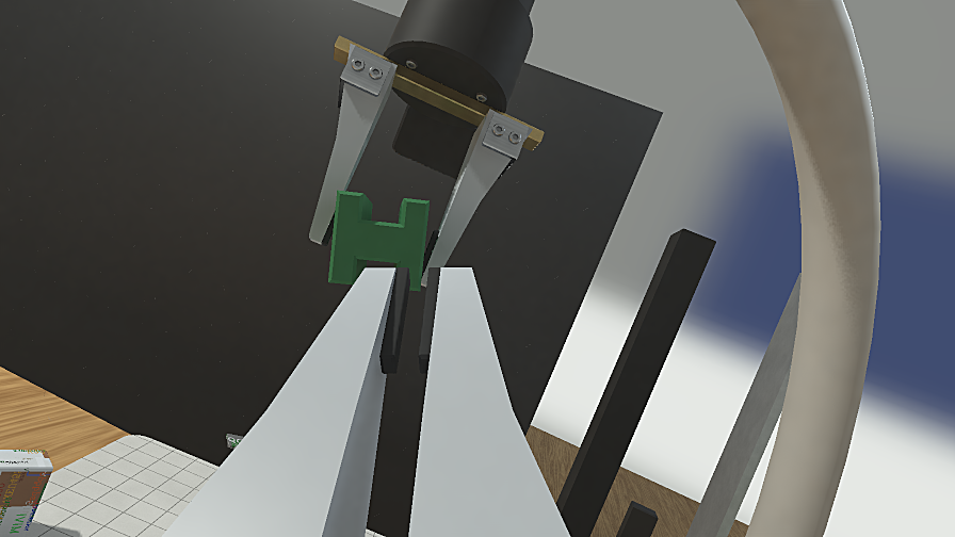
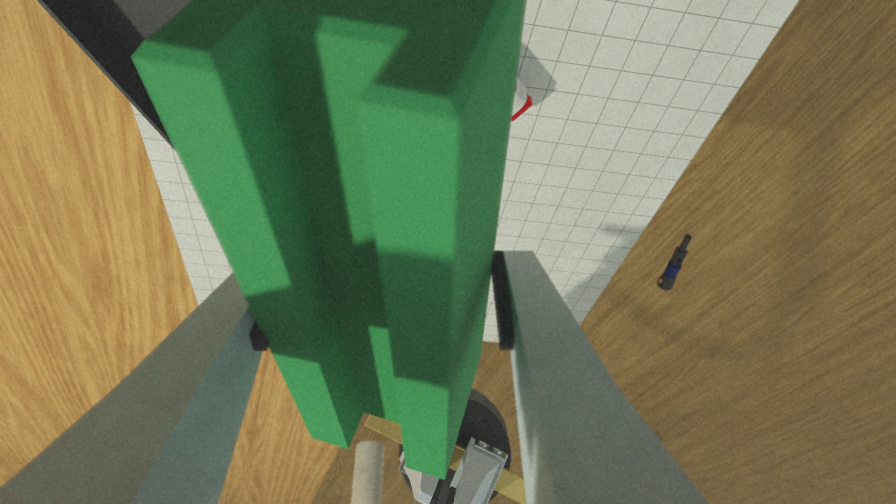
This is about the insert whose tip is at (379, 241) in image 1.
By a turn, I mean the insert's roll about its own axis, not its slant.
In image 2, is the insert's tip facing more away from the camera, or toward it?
away

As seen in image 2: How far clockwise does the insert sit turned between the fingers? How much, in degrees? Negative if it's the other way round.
17

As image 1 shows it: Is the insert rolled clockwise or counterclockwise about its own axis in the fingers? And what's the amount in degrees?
counterclockwise, 17°

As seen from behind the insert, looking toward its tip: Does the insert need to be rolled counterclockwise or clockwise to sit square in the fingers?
counterclockwise
